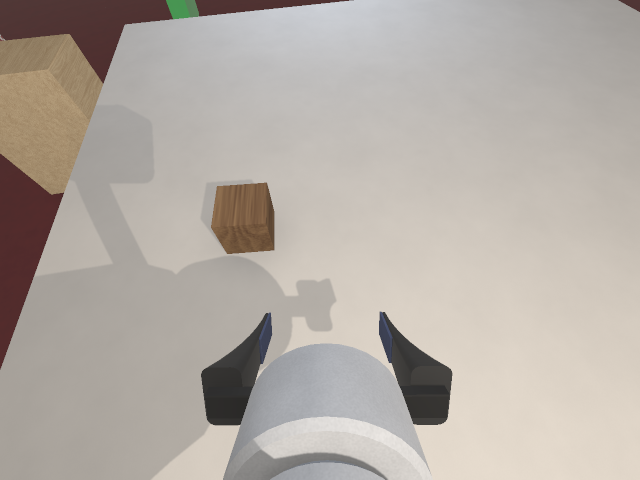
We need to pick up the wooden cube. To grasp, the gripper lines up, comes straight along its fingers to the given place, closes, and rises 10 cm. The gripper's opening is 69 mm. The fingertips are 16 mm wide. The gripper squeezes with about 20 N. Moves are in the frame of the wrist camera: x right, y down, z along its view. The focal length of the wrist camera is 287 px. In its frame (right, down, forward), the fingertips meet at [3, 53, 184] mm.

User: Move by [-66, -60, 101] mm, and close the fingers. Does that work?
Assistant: Yes
